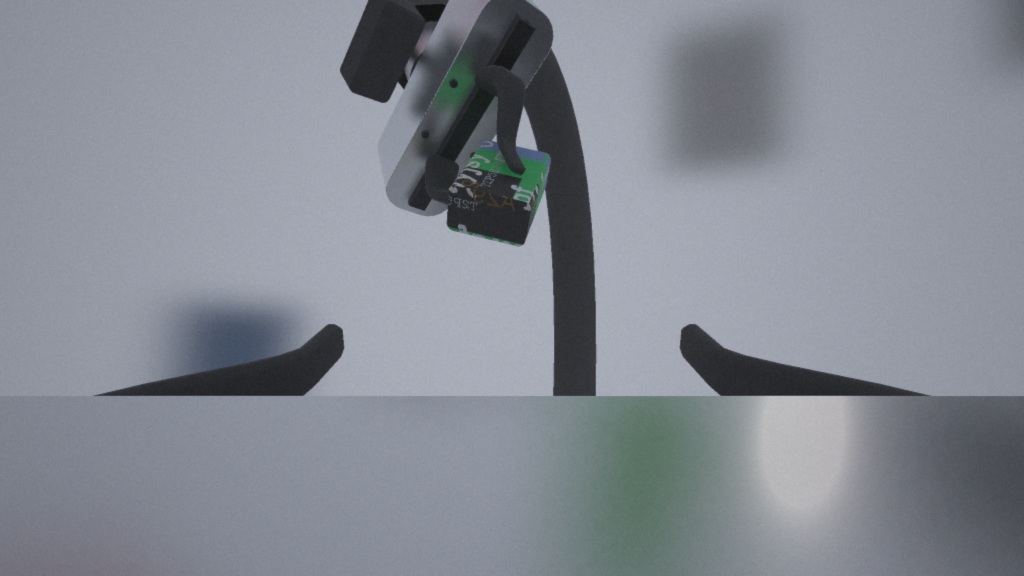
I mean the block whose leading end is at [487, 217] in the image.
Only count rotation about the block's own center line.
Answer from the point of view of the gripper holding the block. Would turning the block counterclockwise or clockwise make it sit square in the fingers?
counterclockwise

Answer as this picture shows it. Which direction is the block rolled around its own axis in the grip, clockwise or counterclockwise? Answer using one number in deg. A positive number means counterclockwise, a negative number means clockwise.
+25

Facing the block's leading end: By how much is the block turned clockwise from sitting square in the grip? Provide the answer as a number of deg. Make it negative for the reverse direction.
-25
